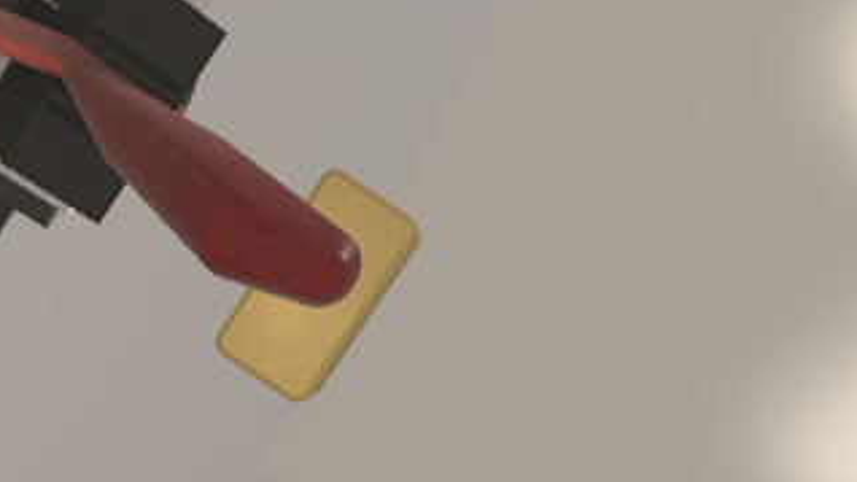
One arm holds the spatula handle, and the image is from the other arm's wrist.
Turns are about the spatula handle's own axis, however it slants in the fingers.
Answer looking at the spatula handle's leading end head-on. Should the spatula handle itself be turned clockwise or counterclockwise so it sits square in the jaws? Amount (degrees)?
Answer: 13° clockwise
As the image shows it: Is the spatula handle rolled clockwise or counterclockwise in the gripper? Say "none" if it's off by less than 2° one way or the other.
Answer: counterclockwise
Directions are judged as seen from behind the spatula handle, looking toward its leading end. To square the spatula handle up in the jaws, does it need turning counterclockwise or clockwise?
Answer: counterclockwise
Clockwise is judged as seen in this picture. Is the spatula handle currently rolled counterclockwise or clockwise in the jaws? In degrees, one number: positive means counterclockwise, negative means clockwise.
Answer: 13
